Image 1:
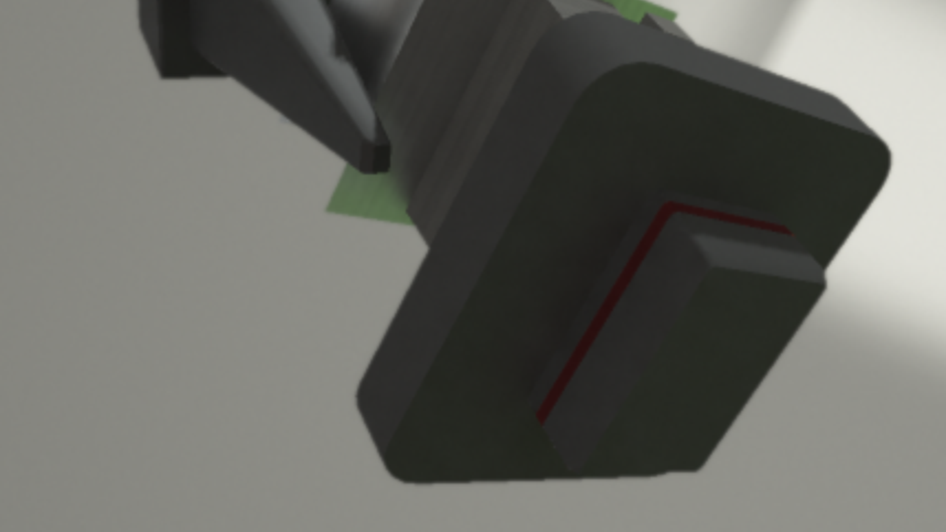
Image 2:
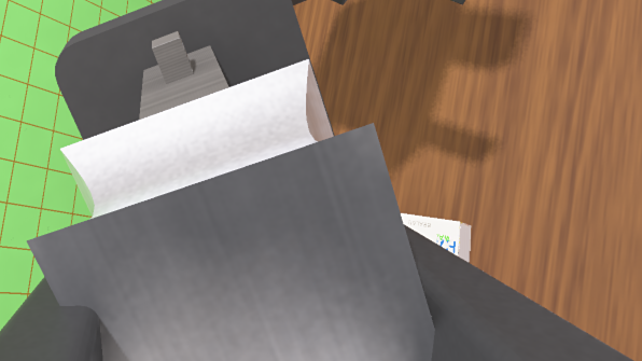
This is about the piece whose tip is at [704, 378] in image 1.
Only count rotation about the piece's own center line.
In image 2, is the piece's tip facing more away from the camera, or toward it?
away
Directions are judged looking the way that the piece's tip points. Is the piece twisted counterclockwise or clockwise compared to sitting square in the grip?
counterclockwise
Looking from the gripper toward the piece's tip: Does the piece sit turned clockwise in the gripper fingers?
no
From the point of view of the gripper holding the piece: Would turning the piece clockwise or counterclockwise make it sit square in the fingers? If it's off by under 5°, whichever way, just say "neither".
clockwise
